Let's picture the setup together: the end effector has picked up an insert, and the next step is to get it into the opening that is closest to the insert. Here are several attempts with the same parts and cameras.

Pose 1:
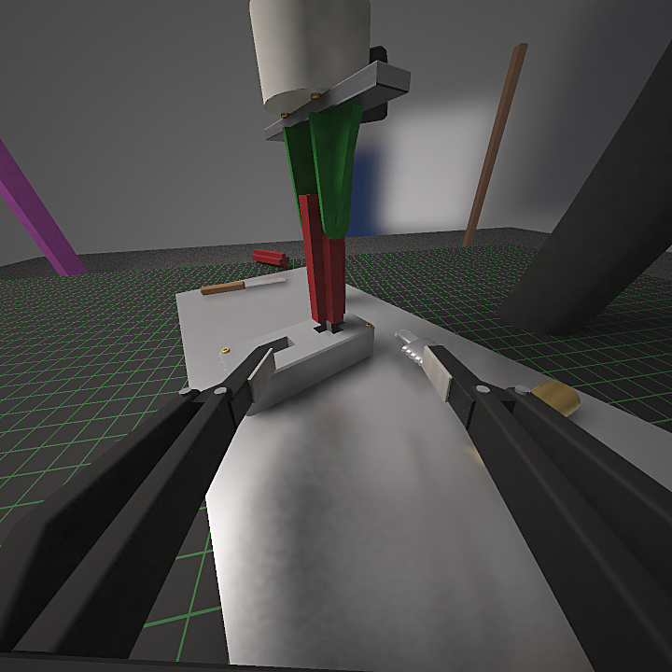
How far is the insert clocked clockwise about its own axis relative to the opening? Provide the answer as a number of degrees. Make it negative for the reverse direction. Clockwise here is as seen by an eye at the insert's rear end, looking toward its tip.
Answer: 0
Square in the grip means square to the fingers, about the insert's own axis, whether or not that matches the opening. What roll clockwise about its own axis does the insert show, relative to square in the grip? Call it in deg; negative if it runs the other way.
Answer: 0
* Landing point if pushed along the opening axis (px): (329, 325)

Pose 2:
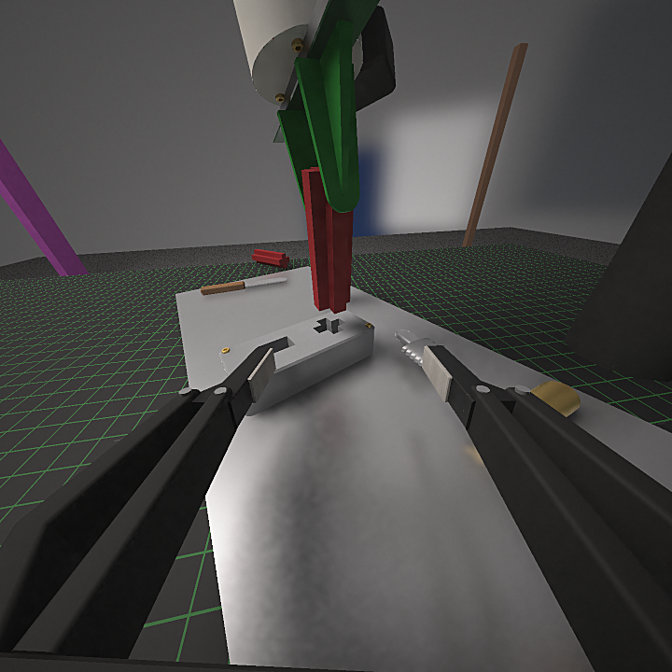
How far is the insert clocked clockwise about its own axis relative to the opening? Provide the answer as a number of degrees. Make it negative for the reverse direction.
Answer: 8
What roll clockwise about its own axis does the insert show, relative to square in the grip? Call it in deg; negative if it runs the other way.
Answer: 1
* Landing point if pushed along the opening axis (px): (333, 326)

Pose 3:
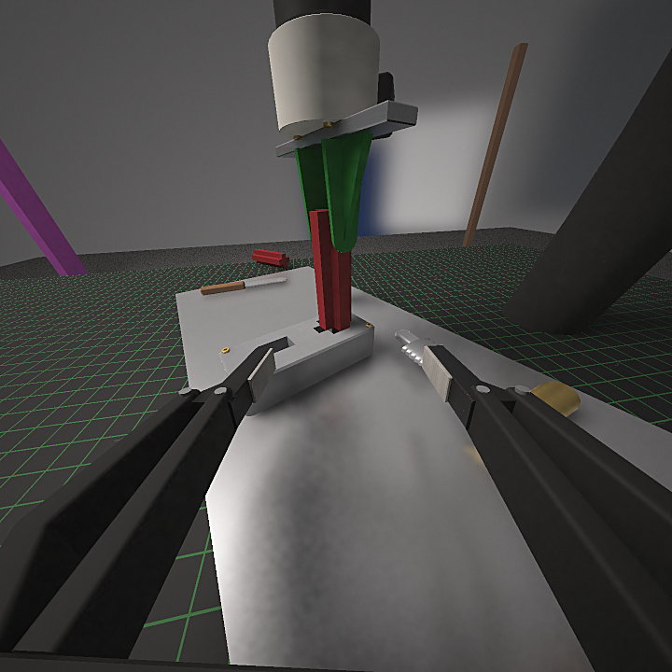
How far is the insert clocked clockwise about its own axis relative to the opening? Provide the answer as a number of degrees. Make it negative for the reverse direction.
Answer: 0
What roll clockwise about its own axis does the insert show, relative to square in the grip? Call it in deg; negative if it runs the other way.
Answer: 0
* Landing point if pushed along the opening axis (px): (335, 323)

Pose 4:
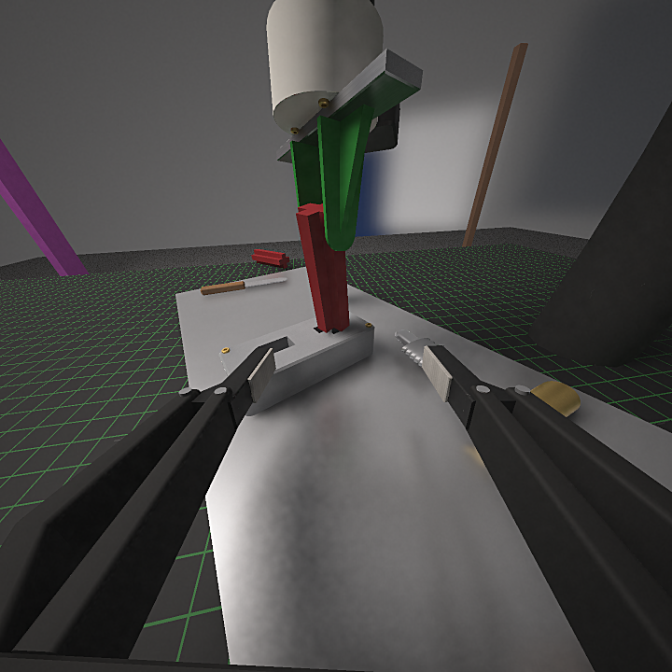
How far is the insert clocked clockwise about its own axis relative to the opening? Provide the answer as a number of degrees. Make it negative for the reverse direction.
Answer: -11
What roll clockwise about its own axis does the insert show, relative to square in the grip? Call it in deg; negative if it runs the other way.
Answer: -12
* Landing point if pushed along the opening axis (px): (333, 326)
